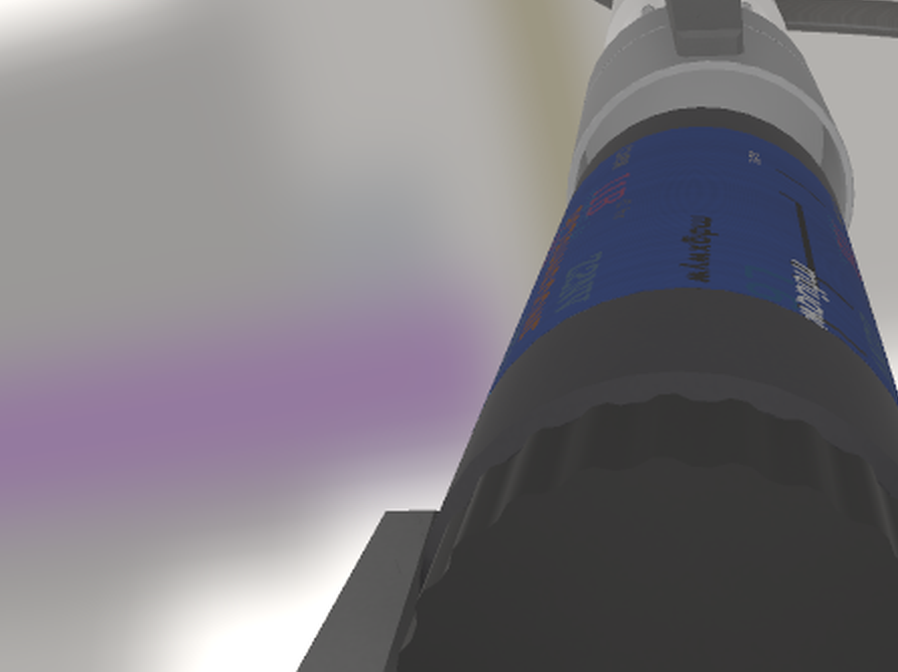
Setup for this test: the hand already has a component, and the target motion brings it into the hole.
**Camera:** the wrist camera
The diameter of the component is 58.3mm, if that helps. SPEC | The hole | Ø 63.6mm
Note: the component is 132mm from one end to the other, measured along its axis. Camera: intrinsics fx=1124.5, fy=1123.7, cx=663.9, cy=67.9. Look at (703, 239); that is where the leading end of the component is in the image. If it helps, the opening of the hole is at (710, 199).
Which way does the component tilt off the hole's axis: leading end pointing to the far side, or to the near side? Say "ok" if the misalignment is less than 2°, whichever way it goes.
far side

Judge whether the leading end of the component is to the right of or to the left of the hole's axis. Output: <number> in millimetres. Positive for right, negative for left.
-2.4

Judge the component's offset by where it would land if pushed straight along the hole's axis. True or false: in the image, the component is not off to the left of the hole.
False

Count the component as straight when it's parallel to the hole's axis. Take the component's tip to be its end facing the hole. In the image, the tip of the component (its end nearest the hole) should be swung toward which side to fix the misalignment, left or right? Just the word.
left

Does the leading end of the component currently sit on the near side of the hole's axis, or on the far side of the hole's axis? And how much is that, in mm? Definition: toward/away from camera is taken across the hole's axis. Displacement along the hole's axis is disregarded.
near side, 2.2 mm

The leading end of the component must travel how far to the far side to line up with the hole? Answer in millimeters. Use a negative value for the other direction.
2.2
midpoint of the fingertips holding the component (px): (686, 547)
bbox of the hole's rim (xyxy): [575, 69, 845, 321]
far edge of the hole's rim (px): (722, 321)
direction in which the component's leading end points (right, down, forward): [0.05, -0.20, 0.98]
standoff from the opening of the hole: 25.9 mm
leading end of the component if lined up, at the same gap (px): (716, 247)
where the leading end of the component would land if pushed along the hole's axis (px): (699, 192)
